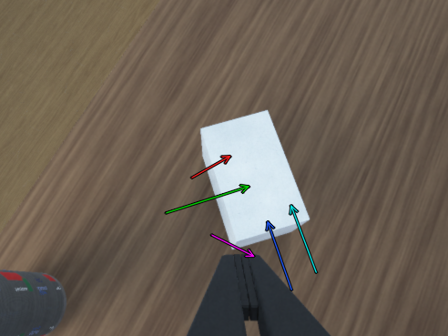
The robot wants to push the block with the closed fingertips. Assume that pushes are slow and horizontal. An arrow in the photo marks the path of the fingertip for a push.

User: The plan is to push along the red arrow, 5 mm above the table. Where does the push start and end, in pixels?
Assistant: From [191, 177] to [229, 156]

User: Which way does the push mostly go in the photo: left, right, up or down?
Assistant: right

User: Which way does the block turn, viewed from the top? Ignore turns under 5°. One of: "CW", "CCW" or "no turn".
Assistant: CW
